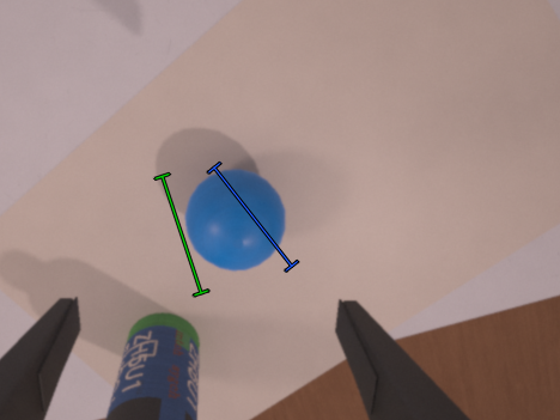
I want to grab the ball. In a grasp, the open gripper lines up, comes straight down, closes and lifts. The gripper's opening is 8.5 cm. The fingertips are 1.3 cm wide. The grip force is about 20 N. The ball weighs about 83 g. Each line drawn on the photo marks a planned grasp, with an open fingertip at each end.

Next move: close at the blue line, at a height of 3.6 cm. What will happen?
It's held firmly, and lifts cleanly.
